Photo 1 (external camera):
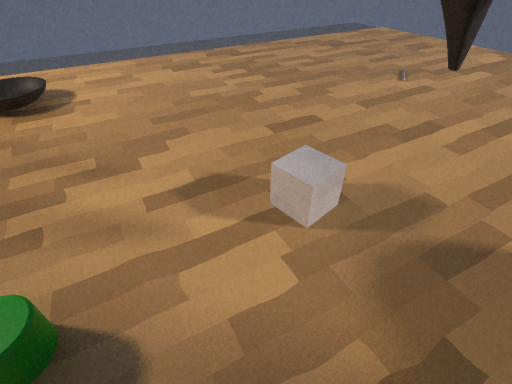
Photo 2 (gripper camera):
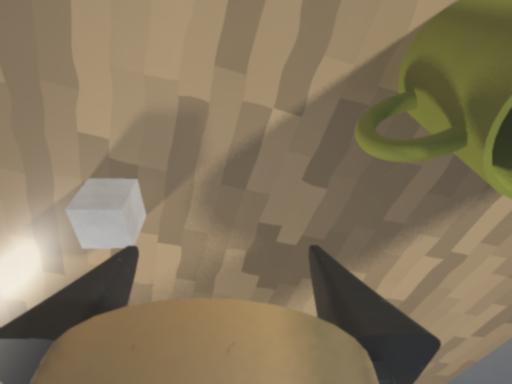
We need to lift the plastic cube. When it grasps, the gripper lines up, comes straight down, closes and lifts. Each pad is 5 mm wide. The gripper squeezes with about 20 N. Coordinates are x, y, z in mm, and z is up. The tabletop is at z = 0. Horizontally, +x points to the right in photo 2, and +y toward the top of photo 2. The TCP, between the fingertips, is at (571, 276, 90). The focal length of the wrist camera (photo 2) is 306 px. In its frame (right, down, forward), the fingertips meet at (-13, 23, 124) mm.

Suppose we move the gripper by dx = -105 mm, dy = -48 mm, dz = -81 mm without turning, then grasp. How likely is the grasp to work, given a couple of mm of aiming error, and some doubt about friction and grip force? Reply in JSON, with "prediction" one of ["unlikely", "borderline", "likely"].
{"prediction": "unlikely"}
